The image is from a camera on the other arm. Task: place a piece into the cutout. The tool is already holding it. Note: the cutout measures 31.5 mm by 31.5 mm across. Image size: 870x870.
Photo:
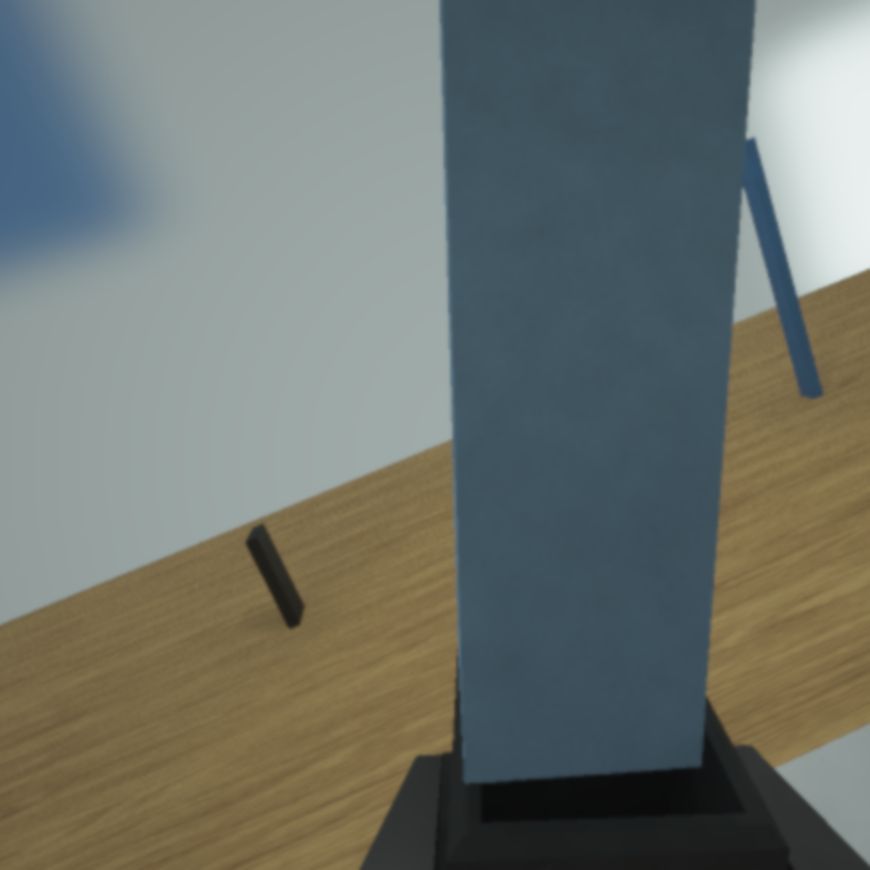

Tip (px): (565, 708)
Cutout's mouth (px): (594, 738)
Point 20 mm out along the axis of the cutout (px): (598, 603)
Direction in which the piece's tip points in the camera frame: [0.00, 0.96, 0.27]
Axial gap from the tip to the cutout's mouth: 0.0047 m
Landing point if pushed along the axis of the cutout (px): (564, 738)
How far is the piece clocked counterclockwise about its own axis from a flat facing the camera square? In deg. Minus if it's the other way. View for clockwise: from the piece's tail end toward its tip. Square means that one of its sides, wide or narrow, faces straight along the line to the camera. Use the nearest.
9.7
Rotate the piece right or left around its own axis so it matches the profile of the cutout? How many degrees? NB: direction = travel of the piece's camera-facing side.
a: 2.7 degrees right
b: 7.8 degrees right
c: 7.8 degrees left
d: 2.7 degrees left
d
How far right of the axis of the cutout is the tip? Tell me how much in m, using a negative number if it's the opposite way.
-0.0041
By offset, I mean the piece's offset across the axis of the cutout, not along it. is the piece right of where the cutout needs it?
no
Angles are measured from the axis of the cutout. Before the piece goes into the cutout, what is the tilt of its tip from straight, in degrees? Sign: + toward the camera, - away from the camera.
-2.2°
